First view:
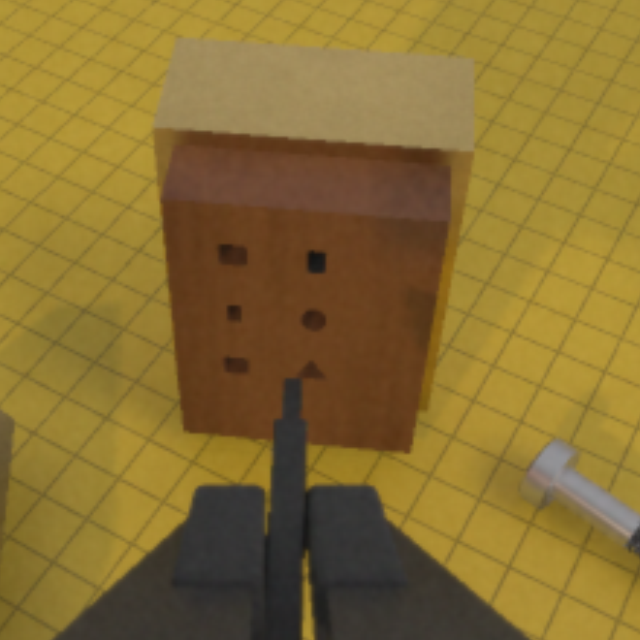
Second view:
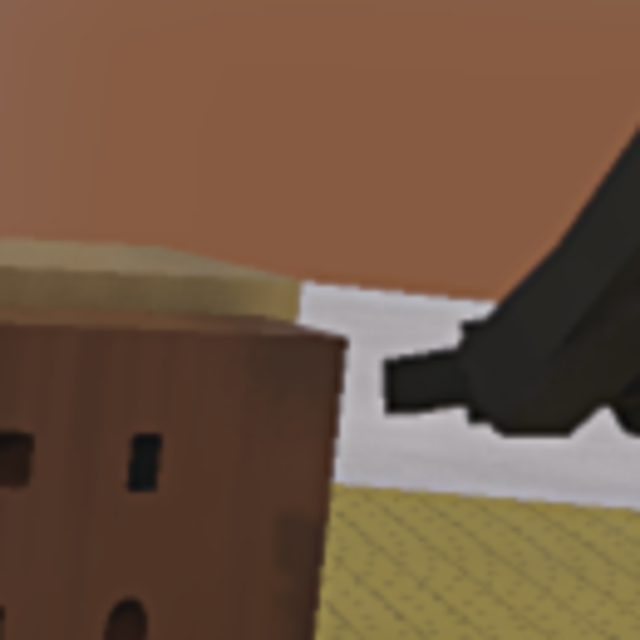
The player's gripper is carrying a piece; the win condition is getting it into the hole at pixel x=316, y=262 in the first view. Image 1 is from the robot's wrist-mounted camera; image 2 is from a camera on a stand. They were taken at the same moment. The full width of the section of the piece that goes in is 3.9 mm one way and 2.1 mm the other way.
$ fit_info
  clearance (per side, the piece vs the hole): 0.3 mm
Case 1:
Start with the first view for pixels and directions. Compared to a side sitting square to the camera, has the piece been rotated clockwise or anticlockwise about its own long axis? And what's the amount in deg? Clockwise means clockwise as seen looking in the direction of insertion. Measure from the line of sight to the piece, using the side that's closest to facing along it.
Hard to tell from this view: somewhere between 24.0° clockwise and 11.0° anticlockwise. A closer look or another angle would help.

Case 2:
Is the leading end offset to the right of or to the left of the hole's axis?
Left

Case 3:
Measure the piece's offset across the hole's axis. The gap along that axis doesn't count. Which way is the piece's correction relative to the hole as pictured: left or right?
Right

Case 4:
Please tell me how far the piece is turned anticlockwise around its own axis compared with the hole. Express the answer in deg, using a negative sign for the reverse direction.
1.4

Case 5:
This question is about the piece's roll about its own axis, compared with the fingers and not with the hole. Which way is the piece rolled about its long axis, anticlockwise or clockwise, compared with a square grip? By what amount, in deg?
Anticlockwise, 0.1°

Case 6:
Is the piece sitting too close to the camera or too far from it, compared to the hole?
Too close

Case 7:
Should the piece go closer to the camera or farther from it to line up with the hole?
Farther

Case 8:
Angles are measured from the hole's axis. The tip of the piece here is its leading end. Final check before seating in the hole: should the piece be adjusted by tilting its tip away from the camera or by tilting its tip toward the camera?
It should be adjusted by tilting its tip 15.5° toward the camera.

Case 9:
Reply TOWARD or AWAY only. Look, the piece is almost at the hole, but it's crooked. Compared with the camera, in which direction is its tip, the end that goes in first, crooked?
AWAY

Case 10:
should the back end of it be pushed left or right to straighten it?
left

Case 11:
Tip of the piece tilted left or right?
Left
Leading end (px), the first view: (292, 391)
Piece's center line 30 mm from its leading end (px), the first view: (284, 596)
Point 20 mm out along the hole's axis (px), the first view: (302, 378)
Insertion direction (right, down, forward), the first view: [0.11, -0.75, 0.66]
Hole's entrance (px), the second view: (144, 462)
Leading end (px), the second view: (393, 387)
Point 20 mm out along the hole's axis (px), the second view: (300, 512)
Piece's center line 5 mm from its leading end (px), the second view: (442, 379)
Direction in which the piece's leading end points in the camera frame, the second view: [-0.62, 0.12, 0.78]
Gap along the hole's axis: 2.95 cm
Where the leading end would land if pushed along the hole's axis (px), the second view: (154, 323)
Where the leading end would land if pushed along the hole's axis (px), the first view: (315, 208)

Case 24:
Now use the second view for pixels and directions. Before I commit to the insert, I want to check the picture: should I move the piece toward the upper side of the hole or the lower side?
Move it toward the lower side in the picture.
